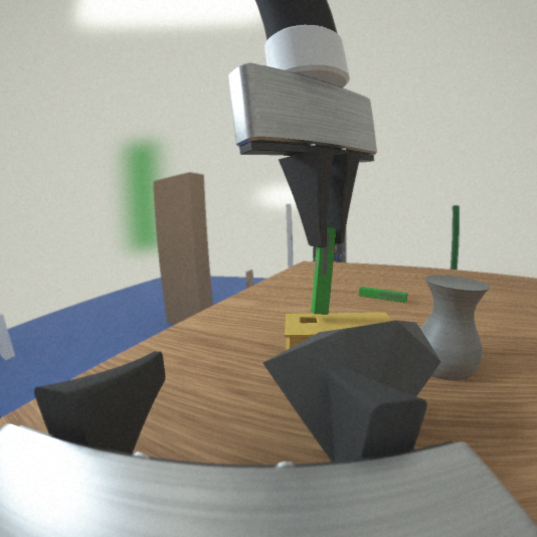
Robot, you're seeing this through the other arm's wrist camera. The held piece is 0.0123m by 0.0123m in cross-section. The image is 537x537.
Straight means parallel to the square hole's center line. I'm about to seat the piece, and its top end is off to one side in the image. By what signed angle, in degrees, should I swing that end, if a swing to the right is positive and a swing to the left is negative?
-5°
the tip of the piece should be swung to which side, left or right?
right
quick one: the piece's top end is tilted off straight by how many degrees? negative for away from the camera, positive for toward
-9°
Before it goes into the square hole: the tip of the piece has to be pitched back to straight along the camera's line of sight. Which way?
Away from the lens
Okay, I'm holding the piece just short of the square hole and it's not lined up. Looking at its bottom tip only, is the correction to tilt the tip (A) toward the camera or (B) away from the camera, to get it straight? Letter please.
B
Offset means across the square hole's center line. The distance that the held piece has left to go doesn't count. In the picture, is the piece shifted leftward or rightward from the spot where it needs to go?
It's shifted rightward.
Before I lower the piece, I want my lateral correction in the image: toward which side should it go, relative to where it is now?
The left.
